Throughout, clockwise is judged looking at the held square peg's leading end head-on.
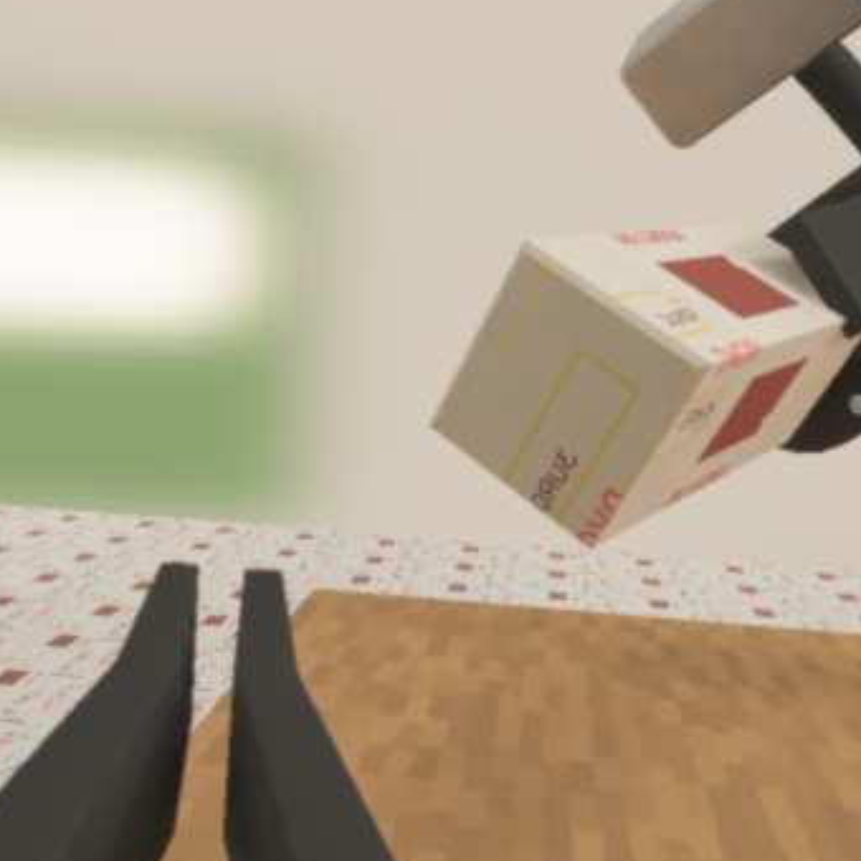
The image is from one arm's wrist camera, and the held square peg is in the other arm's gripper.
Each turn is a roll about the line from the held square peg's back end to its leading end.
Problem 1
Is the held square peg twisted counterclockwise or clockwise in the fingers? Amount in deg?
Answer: Counterclockwise, 24°
